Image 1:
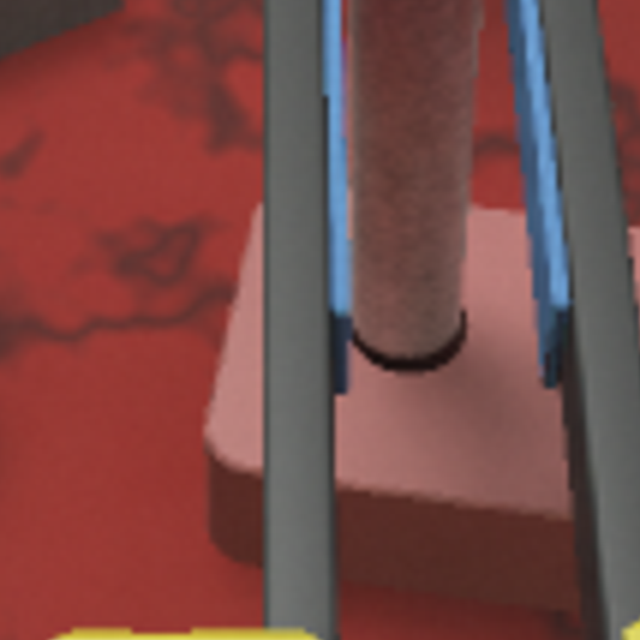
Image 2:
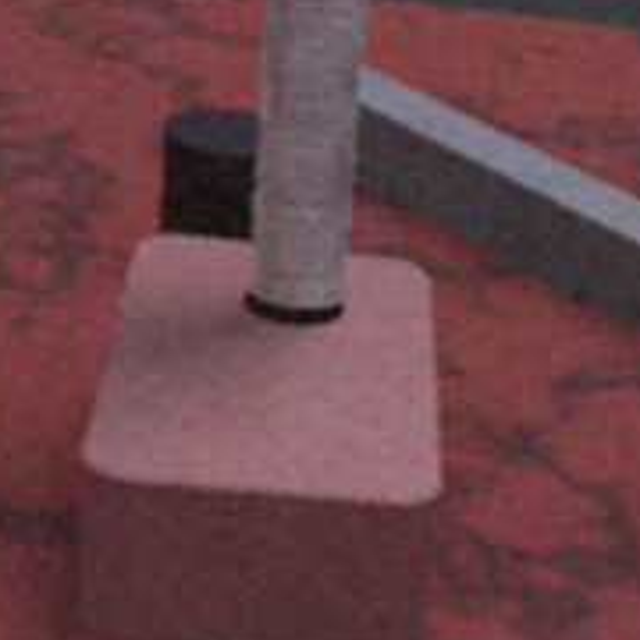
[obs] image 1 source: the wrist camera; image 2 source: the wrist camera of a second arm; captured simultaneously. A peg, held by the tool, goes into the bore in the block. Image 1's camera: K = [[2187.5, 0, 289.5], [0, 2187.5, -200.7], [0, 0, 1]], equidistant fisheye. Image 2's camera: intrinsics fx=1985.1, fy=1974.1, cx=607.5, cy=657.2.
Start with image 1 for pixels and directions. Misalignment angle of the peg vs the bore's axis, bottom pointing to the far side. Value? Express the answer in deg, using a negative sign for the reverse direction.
1
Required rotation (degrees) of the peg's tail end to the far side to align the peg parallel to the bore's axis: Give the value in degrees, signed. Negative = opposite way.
1
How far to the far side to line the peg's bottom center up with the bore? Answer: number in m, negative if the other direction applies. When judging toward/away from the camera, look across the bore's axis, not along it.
-0.0003
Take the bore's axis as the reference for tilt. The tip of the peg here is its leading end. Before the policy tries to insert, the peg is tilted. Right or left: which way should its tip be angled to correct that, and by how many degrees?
Left, 2 degrees
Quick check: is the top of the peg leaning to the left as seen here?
Yes.
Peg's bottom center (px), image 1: (406, 311)
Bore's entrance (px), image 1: (408, 324)
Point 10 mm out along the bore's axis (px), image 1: (414, 259)
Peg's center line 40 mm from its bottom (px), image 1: (415, 13)
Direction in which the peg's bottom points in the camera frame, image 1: [0.02, 0.74, 0.67]
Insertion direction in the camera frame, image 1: [-0.02, 0.75, 0.66]
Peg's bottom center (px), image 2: (297, 290)
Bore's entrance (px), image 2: (293, 304)
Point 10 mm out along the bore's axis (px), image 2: (300, 216)
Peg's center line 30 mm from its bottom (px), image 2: (315, 5)
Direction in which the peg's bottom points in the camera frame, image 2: [-0.14, 0.85, 0.51]
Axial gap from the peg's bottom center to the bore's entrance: 0.0016 m
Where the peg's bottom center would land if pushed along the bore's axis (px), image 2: (296, 303)
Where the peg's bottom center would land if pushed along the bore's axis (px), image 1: (405, 321)
